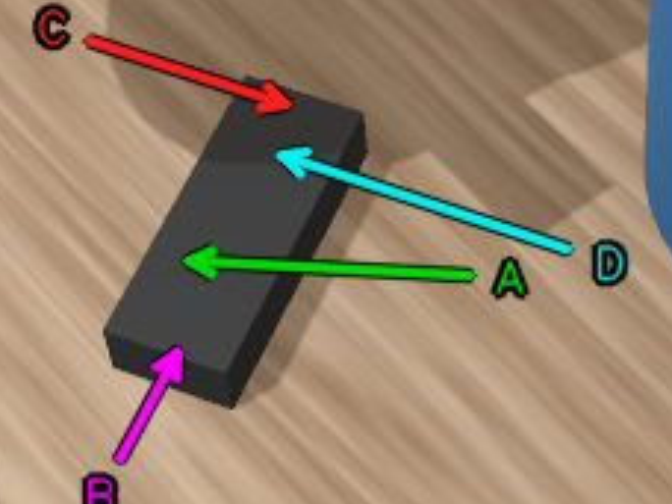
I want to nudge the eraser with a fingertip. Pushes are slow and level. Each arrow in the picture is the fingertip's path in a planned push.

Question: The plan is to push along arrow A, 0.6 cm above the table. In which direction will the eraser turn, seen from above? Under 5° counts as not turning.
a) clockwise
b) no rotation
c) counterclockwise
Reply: a
